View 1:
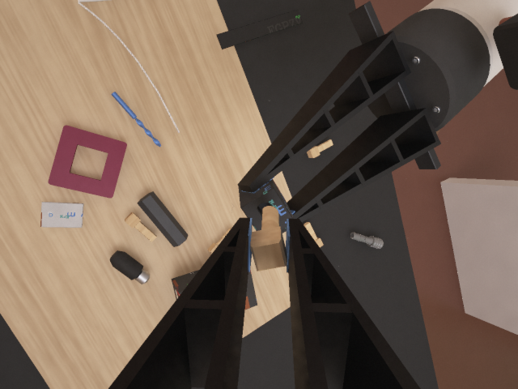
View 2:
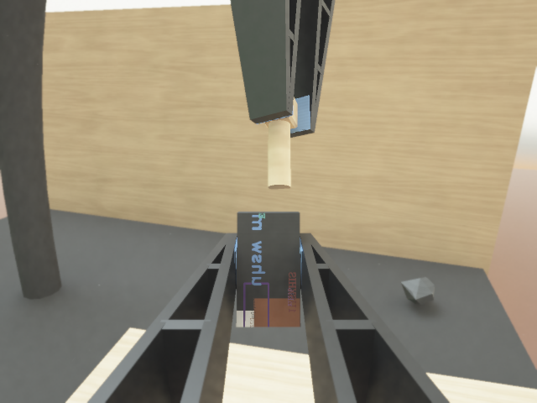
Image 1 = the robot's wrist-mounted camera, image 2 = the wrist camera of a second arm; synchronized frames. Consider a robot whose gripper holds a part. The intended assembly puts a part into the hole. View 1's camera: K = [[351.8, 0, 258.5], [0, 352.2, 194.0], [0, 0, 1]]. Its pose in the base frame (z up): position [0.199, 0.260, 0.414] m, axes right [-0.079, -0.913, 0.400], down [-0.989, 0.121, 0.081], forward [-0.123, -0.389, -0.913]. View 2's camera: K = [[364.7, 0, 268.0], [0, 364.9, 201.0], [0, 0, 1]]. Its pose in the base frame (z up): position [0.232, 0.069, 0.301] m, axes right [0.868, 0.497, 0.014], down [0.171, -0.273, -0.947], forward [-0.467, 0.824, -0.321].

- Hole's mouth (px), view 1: (265, 211)
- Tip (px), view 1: (269, 214)
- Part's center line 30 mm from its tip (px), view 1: (268, 245)
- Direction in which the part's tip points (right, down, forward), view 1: [0.04, -0.38, 0.93]
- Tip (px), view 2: (279, 187)
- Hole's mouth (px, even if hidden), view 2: (275, 212)
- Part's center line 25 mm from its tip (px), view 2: (279, 127)
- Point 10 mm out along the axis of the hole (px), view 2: (275, 187)
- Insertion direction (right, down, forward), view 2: [0.00, 1.00, -0.07]
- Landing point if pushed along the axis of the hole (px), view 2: (279, 212)
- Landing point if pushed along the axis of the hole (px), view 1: (267, 207)

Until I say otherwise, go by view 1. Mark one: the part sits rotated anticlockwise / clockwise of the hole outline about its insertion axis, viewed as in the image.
clockwise

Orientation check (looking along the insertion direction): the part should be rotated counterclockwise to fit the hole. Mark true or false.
True

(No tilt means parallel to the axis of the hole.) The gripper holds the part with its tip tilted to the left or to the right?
The tip is tilted to the right.

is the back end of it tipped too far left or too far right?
left

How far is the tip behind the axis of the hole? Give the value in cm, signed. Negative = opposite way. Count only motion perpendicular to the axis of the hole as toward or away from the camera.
-0.19

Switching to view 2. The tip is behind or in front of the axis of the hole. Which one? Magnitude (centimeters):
In front, 0.20 cm

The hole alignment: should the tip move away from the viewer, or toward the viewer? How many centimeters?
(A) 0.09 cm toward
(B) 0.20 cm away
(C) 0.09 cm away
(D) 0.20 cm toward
B
